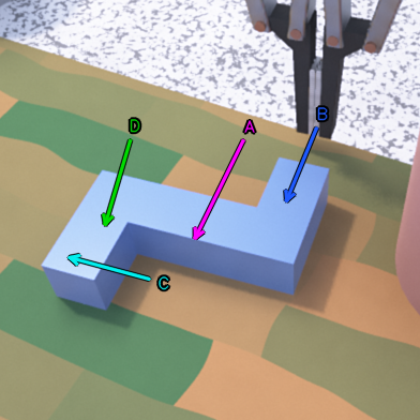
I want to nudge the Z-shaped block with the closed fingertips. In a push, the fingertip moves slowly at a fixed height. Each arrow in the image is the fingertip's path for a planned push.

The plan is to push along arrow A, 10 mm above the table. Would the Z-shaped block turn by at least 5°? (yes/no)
no
